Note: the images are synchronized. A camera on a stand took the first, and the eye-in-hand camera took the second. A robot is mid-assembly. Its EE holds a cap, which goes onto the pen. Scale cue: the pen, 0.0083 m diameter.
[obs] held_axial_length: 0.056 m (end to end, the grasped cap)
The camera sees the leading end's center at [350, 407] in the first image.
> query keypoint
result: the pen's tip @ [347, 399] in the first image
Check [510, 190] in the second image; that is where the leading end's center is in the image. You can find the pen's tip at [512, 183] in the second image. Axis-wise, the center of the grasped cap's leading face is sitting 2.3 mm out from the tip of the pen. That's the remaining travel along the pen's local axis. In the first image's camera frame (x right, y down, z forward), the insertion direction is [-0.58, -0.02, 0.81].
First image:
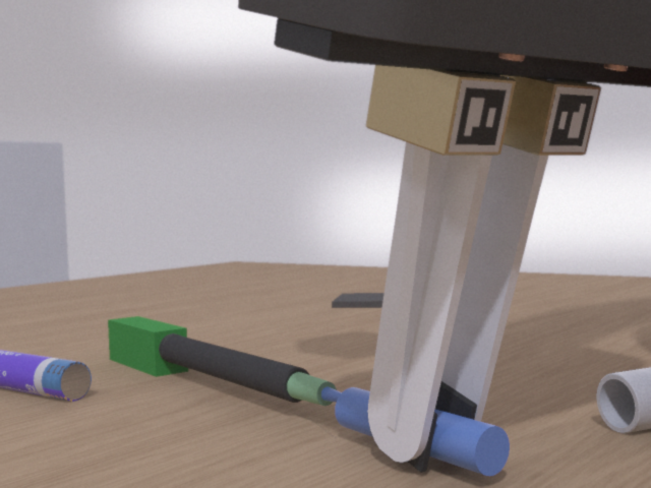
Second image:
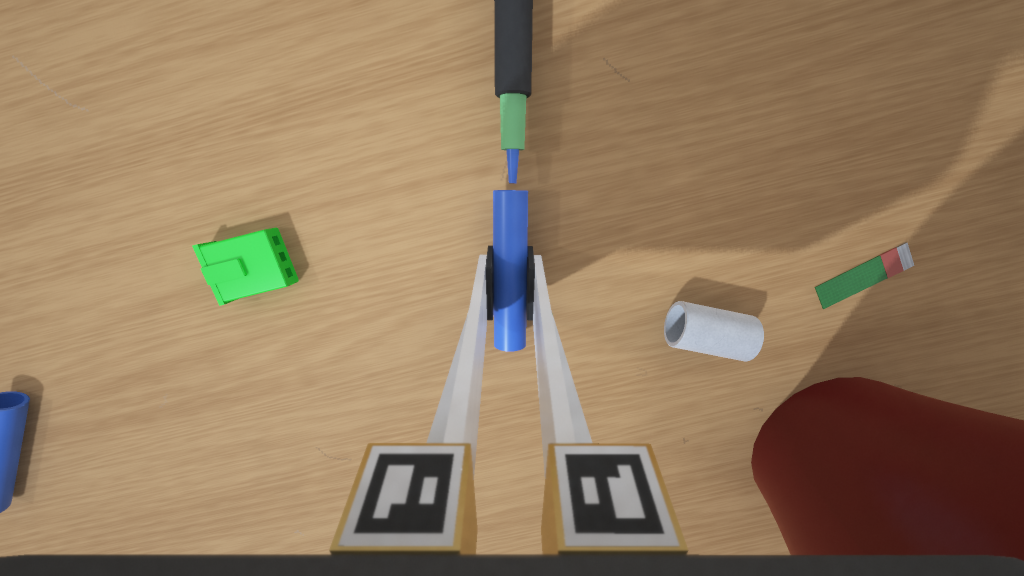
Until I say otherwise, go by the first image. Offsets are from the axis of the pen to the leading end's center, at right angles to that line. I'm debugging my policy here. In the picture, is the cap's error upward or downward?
Downward
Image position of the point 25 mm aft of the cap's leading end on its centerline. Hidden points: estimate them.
[407, 424]
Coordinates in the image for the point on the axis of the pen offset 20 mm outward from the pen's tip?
[391, 412]
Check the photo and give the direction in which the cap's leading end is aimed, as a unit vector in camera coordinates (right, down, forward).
[-0.58, -0.02, 0.81]
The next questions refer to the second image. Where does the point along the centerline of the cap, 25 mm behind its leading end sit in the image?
[510, 263]
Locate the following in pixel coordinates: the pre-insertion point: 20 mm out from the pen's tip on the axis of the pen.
[512, 243]
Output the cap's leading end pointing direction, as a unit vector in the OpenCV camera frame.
[0.00, -0.97, -0.25]
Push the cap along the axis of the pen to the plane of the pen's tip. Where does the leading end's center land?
[510, 183]
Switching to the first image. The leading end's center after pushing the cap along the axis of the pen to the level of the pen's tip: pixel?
[345, 406]
